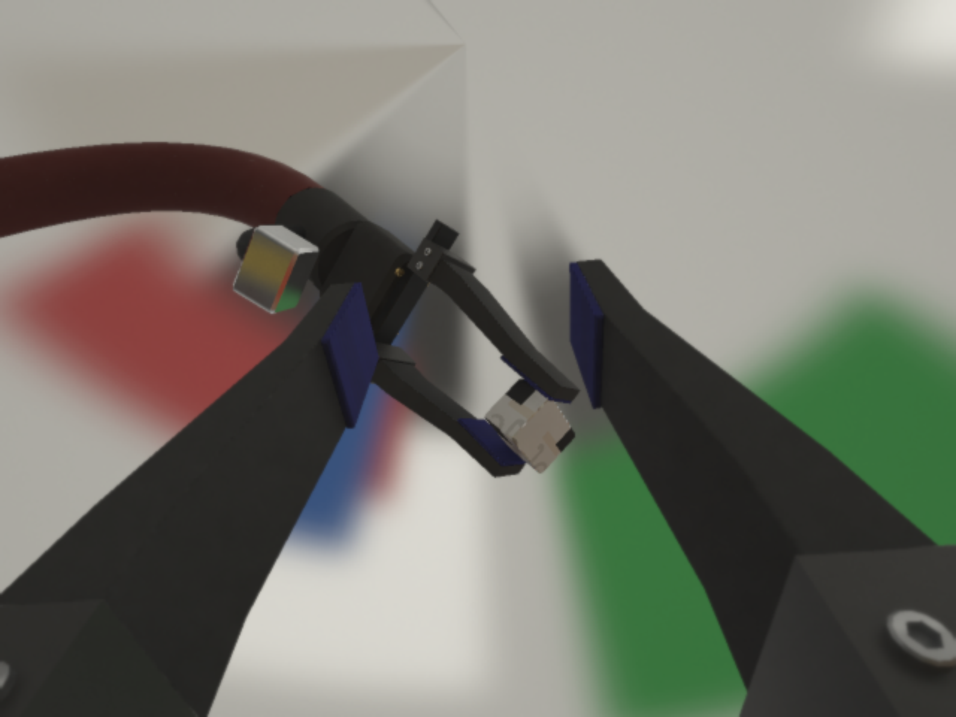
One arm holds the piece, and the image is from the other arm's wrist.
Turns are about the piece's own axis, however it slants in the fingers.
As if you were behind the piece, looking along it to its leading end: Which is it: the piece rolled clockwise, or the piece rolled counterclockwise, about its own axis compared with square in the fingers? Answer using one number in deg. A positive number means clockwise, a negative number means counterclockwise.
-23
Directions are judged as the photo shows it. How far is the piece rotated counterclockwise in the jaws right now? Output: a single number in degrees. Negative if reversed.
-23
